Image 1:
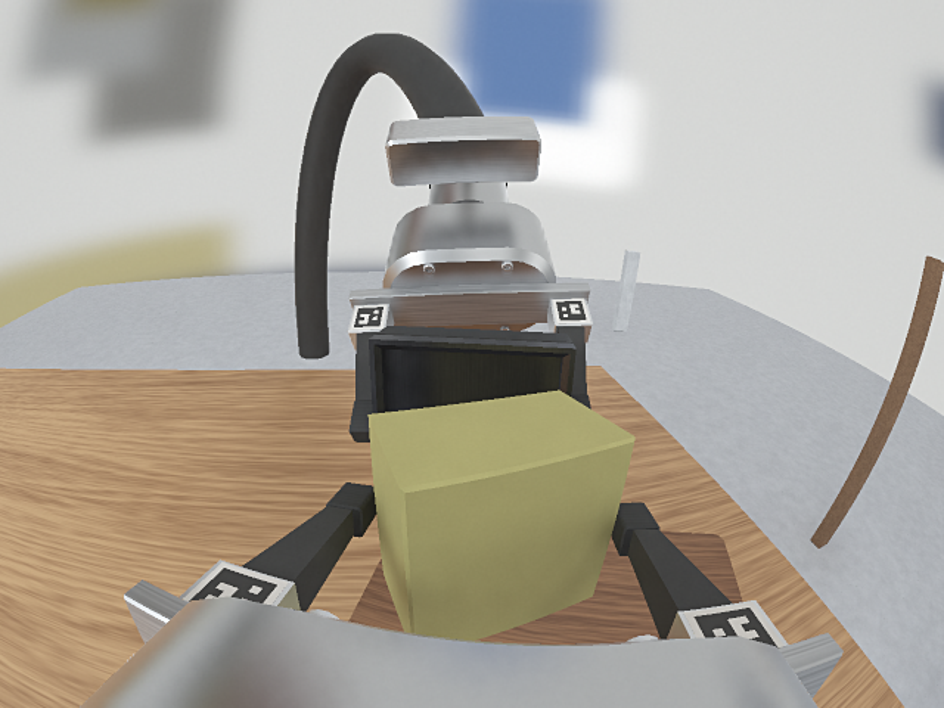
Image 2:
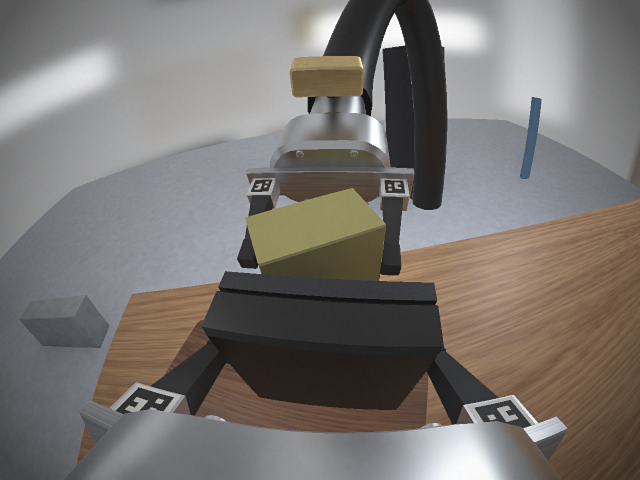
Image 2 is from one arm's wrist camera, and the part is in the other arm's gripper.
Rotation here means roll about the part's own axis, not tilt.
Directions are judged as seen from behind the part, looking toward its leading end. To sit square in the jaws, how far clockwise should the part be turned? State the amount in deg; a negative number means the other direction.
0

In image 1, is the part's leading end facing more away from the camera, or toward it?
Away
